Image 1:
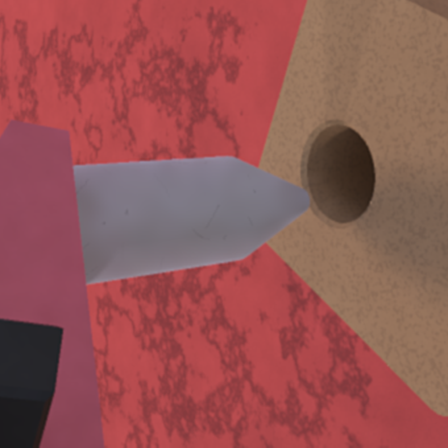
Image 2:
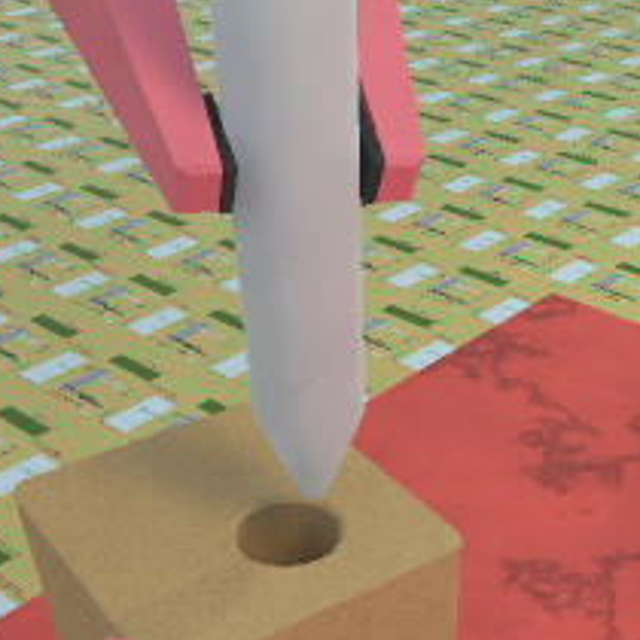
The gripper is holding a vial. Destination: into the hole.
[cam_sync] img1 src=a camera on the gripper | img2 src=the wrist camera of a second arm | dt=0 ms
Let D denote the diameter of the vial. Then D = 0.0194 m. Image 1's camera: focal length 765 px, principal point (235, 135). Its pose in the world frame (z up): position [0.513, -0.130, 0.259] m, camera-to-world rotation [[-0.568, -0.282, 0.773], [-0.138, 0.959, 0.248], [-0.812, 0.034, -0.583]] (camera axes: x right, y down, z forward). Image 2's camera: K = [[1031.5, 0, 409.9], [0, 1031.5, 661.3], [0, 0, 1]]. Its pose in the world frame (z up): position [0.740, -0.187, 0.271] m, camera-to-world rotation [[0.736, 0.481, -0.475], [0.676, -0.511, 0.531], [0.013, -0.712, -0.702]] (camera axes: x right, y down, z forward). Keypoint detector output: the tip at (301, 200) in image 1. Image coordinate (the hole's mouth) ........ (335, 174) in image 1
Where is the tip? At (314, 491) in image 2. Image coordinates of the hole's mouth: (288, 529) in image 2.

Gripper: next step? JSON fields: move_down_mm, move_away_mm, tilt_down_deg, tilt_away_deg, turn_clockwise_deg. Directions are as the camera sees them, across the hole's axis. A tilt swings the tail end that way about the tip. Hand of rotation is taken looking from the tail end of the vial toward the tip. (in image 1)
{"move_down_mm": -4.5, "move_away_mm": -3.7, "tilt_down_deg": 0, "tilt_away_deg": 0, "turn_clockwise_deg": 0}
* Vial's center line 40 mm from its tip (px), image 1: (122, 220)
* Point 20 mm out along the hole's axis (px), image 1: (256, 180)
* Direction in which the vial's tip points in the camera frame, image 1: [0.81, -0.03, 0.58]
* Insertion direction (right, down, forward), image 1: [0.81, -0.03, 0.58]
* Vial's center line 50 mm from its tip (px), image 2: (296, 217)
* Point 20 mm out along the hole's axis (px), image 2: (280, 437)
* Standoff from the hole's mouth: 0.0065 m
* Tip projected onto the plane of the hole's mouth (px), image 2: (315, 519)
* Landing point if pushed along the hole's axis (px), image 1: (325, 197)
